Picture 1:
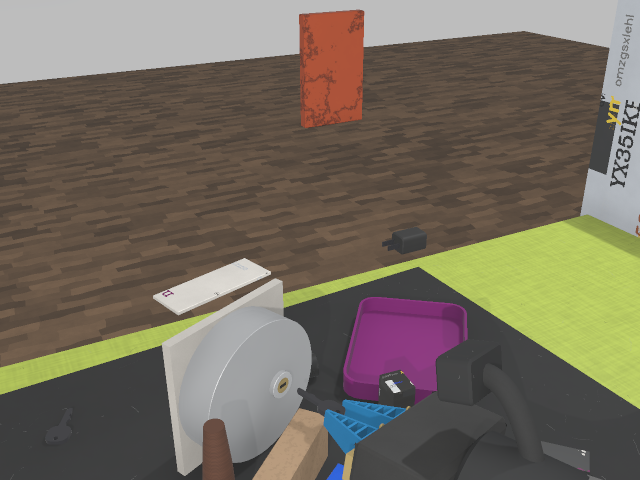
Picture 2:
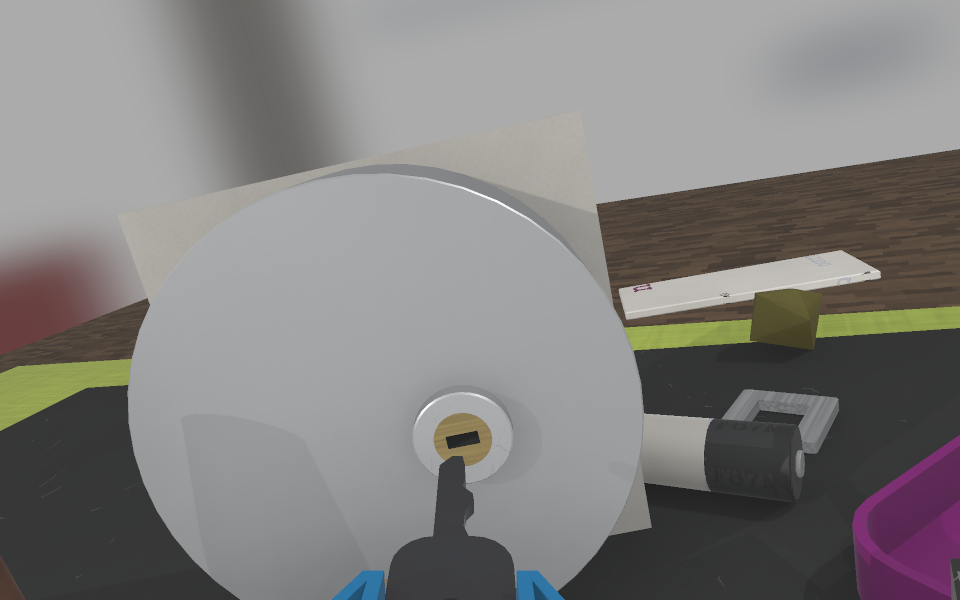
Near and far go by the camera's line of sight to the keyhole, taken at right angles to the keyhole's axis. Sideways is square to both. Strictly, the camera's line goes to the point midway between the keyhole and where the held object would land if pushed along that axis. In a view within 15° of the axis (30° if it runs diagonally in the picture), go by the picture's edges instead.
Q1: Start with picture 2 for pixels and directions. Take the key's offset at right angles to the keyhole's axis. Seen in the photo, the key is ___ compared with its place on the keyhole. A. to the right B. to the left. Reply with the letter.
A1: B
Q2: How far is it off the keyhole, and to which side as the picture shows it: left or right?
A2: 0.8 mm to the left
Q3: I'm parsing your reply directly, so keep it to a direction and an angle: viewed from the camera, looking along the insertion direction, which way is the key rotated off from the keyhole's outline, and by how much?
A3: clockwise 12°
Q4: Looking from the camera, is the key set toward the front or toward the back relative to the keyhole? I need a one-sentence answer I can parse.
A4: It is set toward the front.
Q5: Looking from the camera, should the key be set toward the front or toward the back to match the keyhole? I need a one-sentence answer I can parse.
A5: It should be set toward the back.
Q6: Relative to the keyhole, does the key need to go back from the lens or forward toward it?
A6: Back from the lens, 3.1 mm.
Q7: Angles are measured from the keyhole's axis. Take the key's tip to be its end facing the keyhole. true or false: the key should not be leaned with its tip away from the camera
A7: false
